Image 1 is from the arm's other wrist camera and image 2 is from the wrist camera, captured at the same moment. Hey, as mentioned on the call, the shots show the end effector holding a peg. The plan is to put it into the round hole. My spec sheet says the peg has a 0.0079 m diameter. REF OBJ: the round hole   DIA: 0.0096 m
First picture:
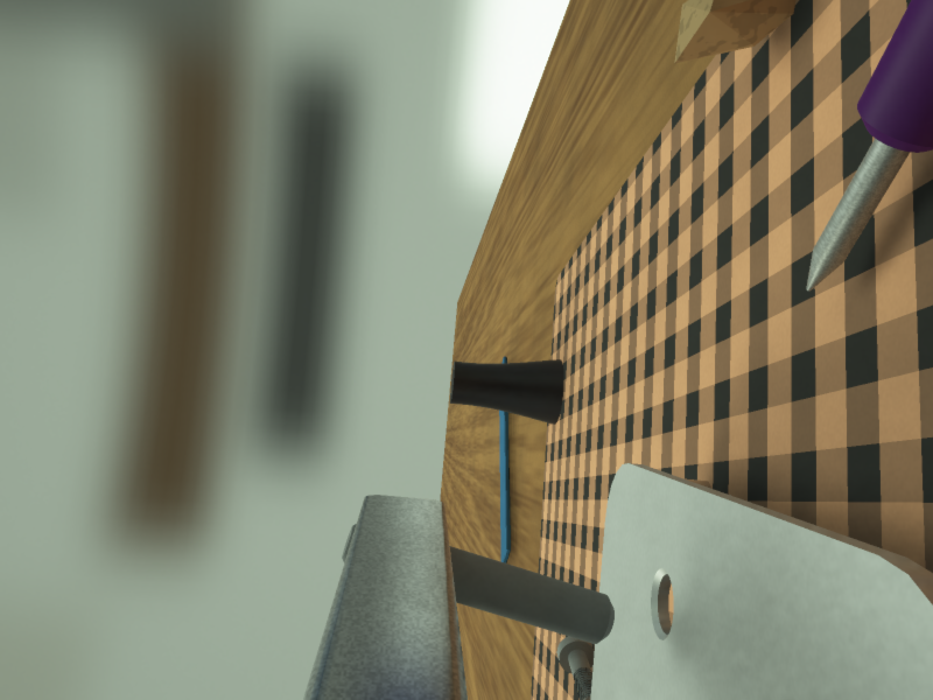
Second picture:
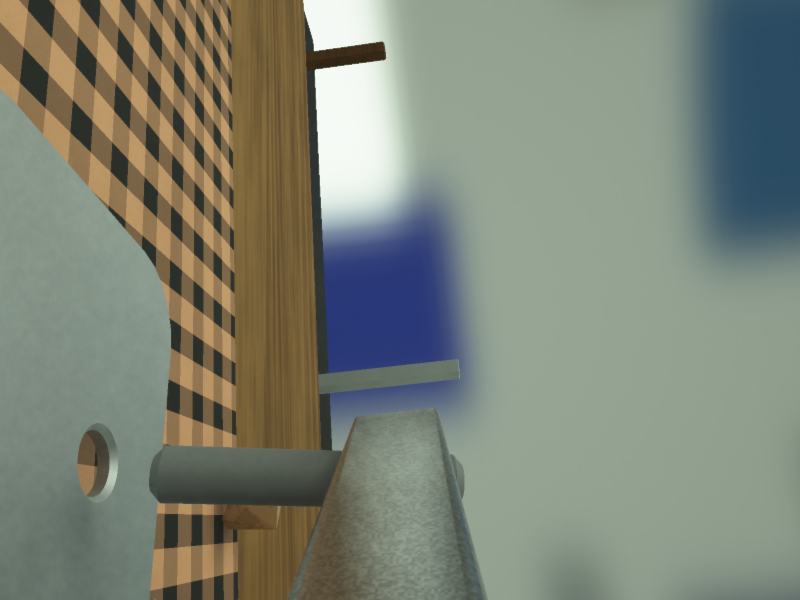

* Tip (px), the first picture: [607, 621]
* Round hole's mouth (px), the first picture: [661, 603]
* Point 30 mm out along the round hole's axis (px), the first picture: [482, 590]
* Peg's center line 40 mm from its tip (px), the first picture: [370, 549]
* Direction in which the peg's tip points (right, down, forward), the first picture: [0.94, 0.32, 0.13]
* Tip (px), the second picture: [153, 473]
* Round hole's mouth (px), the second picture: [98, 462]
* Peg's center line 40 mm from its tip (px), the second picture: [435, 481]
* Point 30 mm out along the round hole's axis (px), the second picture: [300, 441]
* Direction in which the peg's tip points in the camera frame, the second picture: [-0.99, -0.06, -0.11]
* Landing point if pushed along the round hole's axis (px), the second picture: [86, 480]
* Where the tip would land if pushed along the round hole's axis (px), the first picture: [666, 625]
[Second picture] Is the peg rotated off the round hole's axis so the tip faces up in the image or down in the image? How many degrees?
Up, 8 degrees
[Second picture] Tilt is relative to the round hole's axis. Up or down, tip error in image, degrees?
Up 8°
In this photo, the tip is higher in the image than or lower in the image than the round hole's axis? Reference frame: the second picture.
Lower
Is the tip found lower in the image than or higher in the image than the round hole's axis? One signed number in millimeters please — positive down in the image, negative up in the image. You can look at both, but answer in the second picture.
2.4
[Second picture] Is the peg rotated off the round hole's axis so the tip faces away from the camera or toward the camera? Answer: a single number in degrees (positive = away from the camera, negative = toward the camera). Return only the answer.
-12
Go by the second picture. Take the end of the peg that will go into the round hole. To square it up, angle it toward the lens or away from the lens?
Away from the lens
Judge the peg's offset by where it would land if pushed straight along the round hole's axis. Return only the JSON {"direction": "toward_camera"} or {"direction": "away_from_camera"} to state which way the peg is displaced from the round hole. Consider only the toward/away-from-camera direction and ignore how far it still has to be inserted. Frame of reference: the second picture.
{"direction": "toward_camera"}
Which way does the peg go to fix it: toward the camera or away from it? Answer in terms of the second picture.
Away from the camera, 3.3 mm.
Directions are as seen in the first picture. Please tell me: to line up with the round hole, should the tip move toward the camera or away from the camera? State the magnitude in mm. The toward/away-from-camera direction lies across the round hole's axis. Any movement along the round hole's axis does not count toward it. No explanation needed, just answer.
Away, 2.4 mm
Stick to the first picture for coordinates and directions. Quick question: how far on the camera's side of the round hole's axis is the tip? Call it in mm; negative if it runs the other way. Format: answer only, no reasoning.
2.4
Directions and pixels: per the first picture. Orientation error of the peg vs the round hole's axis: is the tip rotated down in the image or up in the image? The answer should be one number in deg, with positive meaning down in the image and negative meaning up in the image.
12
